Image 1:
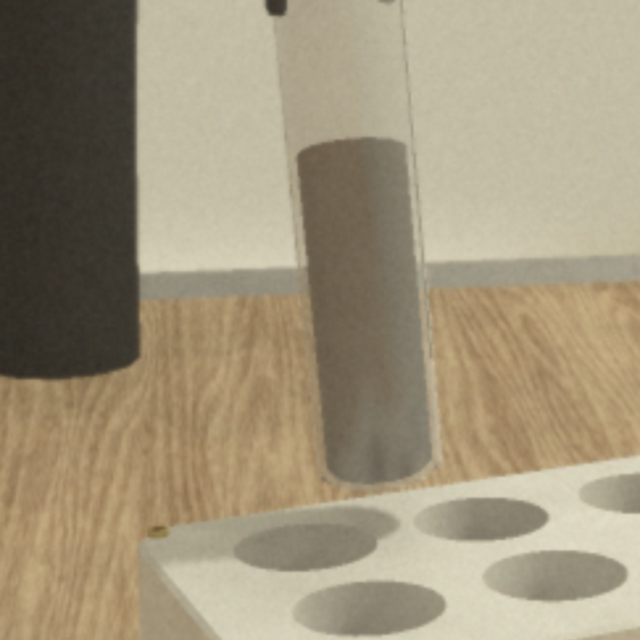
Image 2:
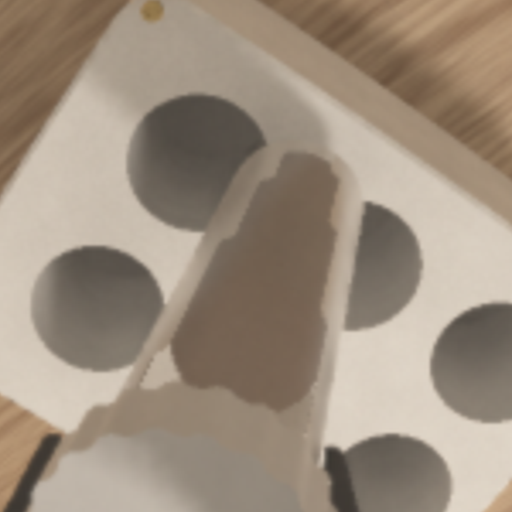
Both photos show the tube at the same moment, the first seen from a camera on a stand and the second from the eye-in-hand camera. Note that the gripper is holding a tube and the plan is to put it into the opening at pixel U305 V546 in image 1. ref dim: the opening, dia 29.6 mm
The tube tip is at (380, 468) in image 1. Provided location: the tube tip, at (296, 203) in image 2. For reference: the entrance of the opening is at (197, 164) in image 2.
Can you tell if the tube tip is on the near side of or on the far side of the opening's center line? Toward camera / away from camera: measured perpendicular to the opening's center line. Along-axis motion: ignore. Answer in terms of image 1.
far side
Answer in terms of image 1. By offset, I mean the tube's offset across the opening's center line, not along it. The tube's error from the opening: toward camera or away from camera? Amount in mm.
Away from camera, 13.2 mm.
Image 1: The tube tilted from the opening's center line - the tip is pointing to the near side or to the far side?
far side
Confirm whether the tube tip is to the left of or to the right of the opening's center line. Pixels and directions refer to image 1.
right
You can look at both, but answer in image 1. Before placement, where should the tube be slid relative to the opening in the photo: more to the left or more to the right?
It should be slid more to the left.
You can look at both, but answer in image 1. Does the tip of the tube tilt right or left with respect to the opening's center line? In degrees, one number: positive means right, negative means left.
4
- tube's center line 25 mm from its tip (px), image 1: (370, 359)
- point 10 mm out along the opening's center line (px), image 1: (305, 500)
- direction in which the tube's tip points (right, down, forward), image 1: [0.04, 0.97, 0.25]
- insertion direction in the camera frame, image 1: [-0.01, 0.99, 0.15]
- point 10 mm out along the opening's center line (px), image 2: (194, 177)
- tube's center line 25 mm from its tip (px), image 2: (282, 244)
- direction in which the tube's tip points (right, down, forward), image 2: [0.08, -0.47, 0.88]
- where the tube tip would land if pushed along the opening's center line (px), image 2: (295, 186)
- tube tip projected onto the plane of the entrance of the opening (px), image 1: (381, 522)
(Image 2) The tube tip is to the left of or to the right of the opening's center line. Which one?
right
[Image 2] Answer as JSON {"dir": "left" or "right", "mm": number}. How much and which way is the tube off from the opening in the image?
{"dir": "right", "mm": 20.4}
